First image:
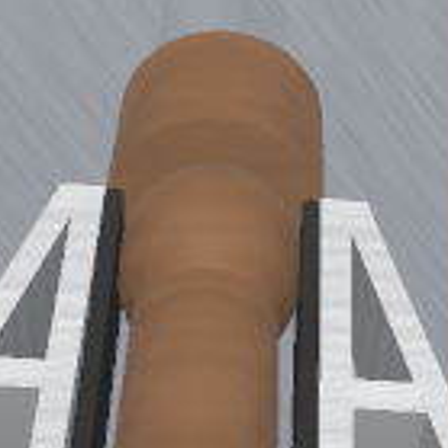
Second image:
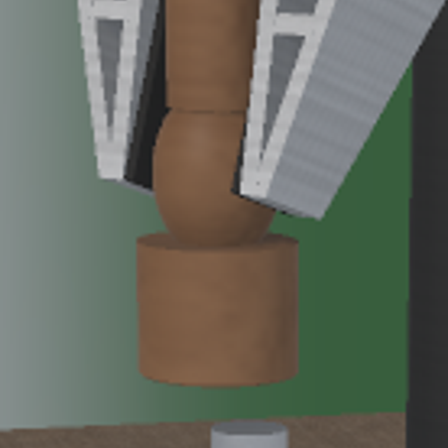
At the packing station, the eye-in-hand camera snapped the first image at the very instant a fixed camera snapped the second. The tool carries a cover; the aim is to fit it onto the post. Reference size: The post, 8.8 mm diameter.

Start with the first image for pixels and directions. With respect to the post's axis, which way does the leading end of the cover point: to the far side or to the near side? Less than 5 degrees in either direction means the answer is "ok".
ok

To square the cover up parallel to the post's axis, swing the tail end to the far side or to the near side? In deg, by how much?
0 degrees

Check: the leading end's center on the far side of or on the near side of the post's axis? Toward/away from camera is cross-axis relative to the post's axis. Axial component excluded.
Near side

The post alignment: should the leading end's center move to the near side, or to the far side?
Far side
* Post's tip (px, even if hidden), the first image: (196, 100)
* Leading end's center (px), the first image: (221, 116)
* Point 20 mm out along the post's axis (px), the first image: (183, 222)
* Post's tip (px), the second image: (248, 428)
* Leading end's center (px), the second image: (218, 373)
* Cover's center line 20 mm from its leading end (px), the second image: (217, 198)
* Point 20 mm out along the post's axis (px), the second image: (248, 255)
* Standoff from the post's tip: 6.4 mm
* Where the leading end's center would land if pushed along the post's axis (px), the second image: (219, 428)
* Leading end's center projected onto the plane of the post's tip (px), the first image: (224, 81)
